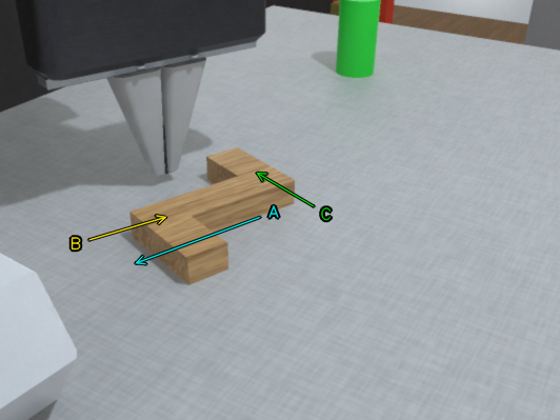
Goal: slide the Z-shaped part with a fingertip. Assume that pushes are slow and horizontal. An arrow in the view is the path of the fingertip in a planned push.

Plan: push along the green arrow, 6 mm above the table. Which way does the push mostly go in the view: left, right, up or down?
left

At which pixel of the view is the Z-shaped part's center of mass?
[216, 207]

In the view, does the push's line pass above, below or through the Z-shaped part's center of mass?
Above it

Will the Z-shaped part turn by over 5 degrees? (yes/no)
yes
